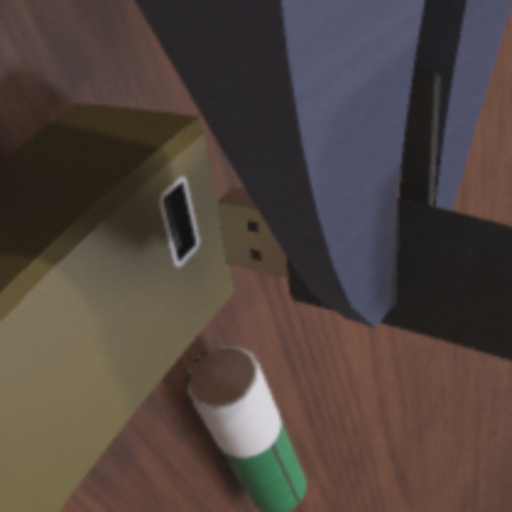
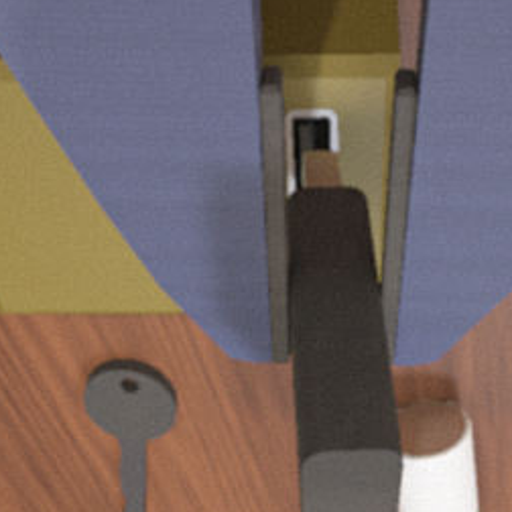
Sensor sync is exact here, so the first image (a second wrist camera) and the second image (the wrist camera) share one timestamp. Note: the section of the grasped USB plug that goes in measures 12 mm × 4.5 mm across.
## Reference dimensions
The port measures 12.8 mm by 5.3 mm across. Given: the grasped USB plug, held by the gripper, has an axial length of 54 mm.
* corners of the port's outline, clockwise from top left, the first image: (162, 198), (182, 180), (196, 244), (178, 263)
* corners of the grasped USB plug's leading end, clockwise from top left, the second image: (302, 150), (338, 149), (336, 237), (303, 238)
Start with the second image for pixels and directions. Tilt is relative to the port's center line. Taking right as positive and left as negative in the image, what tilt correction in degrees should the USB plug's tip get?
5°
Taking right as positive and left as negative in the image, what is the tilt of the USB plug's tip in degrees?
-5°
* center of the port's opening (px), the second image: (312, 165)
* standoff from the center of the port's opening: 8.2 mm
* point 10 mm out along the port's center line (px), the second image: (310, 207)
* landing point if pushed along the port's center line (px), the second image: (321, 162)
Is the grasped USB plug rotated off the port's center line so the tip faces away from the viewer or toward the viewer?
toward
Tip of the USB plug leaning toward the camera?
Yes
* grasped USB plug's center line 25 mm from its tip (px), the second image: (332, 323)
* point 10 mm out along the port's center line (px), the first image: (233, 234)
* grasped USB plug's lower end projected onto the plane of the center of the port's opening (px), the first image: (184, 215)
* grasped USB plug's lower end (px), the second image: (320, 196)
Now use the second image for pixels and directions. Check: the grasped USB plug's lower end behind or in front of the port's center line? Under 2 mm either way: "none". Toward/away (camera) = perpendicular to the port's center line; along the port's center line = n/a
none
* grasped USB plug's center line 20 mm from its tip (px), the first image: (351, 252)
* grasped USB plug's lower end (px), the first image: (227, 225)
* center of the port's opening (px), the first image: (180, 222)
